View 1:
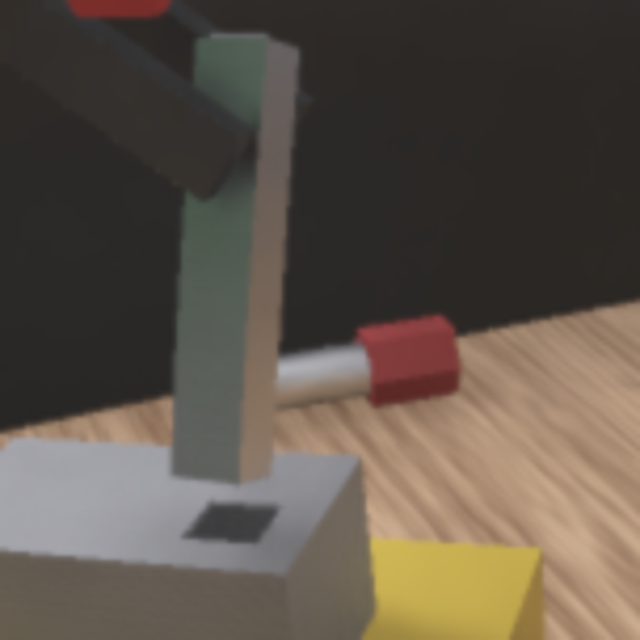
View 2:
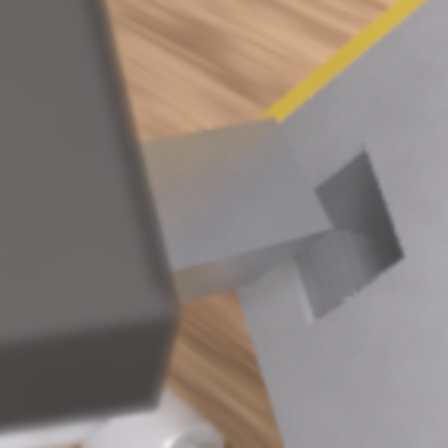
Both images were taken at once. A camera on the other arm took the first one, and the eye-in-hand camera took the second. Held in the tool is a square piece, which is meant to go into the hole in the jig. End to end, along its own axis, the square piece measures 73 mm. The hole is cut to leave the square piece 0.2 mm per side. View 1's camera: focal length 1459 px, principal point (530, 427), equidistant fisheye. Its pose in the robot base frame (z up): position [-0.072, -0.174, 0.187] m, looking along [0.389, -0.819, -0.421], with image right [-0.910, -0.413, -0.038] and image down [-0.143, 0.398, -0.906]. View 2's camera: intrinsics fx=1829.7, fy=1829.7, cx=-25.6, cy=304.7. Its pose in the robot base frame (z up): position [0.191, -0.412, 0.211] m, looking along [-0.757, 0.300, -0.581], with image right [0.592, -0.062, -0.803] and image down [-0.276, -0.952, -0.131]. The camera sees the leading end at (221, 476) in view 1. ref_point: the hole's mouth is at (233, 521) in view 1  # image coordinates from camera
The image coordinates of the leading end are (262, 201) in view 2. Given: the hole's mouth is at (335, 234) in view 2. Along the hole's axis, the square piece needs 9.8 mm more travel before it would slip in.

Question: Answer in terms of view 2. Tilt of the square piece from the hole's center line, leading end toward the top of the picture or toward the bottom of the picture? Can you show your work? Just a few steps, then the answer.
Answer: Leading end at (262, 201)
10 mm back along its center line: (201, 216)
If it were straight, that would be at (191, 185)
The difference has a component of 28.2 px toward the bottom of the picture
At about 10.12 px/mm, that's 28.2 / 10.12 = 2.8 mm
Its tail end leans asin(2.8 / 10) = 16° that way, so its leading end points toward the top of the picture
Final answer: up
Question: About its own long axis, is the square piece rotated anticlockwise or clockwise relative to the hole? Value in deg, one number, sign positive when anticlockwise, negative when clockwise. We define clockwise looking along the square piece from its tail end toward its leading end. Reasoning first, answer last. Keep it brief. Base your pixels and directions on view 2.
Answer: Across its leading end, its midline runs from (234, 147) to (291, 257)
Matched to the hole, that would run from (231, 149) to (294, 254)
So it's rolled about 4° clockwise
Final answer: -4
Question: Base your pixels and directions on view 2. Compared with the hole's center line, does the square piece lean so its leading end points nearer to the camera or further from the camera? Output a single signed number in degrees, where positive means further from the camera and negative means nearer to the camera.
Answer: 11
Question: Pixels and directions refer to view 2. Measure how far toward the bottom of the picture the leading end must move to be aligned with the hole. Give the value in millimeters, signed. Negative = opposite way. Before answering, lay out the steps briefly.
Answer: Leading end at (262, 201), hole at (335, 234)
Gap along the axis ≈ 9.8 mm
Pushed straight in, it lands at (328, 217)
Its miss has a component of 15.7 px toward the top of the picture
Scale that way ≈ 9.53 px/mm
Offset = 15.7 / 9.53 = 1.6 mm
Final answer: 1.6
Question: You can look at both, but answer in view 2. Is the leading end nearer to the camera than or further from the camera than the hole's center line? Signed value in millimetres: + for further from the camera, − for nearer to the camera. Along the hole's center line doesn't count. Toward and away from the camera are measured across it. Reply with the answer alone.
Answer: 1.6
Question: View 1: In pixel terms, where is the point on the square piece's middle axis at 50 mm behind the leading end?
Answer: (238, 179)
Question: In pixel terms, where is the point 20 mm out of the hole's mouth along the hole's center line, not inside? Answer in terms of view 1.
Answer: (218, 416)
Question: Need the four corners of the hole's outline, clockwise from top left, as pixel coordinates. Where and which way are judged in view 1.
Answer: (212, 501), (281, 505), (255, 542), (184, 537)
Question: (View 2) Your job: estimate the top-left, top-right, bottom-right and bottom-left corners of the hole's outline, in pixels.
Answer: (276, 215), (361, 148), (400, 255), (310, 319)
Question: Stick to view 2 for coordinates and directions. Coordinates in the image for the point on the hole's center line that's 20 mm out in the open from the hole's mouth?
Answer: (196, 203)
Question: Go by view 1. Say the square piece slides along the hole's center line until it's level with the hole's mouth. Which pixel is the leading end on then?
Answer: (229, 527)
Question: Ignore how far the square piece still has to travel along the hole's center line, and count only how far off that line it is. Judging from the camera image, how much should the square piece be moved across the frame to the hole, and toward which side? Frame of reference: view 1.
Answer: 0.9 mm toward the right
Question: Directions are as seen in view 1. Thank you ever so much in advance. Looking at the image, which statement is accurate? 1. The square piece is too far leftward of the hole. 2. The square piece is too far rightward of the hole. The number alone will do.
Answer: 1
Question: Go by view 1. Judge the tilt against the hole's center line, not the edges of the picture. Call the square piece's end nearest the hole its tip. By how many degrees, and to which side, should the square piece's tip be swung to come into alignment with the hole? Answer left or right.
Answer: 11 degrees, right
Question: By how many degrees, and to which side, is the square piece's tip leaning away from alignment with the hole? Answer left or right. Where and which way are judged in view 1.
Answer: 11 degrees, left
